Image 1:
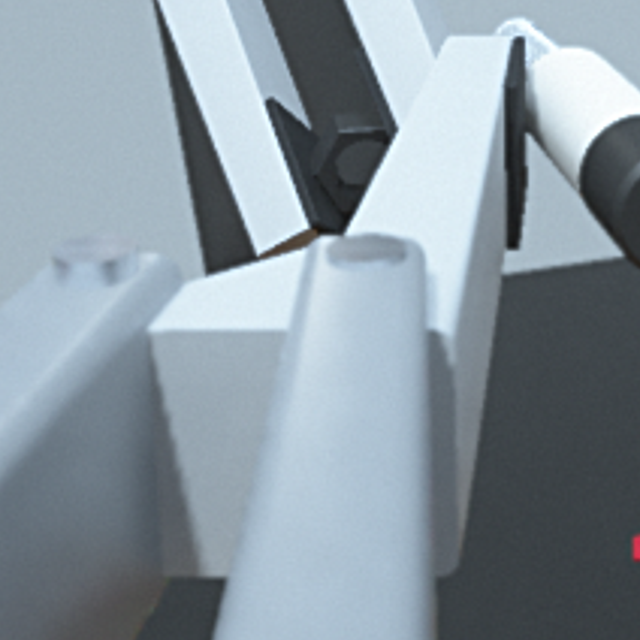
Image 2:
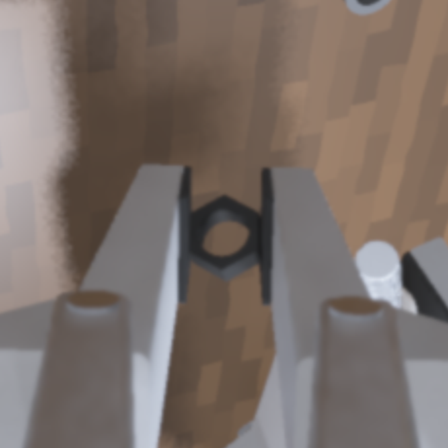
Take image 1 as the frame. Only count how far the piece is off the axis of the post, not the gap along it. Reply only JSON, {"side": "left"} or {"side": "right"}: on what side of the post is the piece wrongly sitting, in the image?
{"side": "left"}

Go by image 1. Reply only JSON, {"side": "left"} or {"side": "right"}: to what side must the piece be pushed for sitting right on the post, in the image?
{"side": "right"}

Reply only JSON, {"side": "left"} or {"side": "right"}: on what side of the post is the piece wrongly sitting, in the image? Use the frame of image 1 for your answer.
{"side": "left"}

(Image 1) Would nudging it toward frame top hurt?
No
